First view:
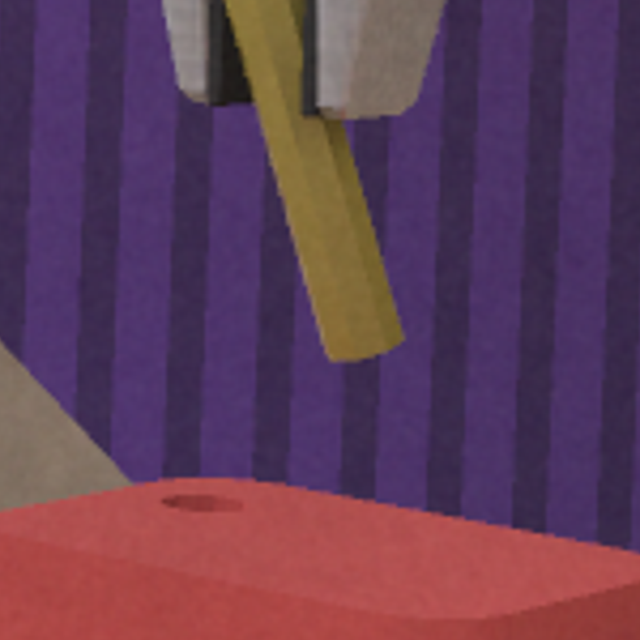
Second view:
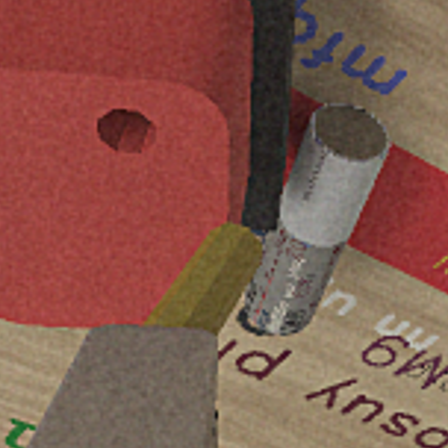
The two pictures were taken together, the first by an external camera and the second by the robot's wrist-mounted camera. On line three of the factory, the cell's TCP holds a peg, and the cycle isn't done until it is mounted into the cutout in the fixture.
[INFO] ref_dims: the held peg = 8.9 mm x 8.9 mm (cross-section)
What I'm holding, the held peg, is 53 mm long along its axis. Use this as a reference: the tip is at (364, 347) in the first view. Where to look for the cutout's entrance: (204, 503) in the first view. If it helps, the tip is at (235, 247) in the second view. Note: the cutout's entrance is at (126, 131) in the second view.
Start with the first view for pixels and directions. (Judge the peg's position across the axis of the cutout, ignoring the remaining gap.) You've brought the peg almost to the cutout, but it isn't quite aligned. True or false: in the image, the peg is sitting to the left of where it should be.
False
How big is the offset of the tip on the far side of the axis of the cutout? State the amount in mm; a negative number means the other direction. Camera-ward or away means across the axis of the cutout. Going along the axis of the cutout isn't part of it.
13.1
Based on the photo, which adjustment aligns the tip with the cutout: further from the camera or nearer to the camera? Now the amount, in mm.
nearer, 13.1 mm
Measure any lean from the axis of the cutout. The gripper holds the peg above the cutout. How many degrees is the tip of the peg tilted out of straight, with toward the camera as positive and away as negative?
-7°
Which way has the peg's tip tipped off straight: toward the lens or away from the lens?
Away from the lens, by 7°.
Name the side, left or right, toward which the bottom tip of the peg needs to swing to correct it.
left
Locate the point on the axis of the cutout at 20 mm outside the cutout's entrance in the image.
(210, 331)
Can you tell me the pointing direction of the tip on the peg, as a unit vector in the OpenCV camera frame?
[0.29, 0.95, 0.11]
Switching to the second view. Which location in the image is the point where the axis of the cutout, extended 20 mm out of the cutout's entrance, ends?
(95, 220)
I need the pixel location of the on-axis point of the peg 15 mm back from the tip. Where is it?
(194, 309)
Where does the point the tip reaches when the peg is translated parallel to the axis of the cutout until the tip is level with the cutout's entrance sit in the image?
(248, 170)
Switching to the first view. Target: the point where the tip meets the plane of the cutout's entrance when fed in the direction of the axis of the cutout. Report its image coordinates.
(359, 492)
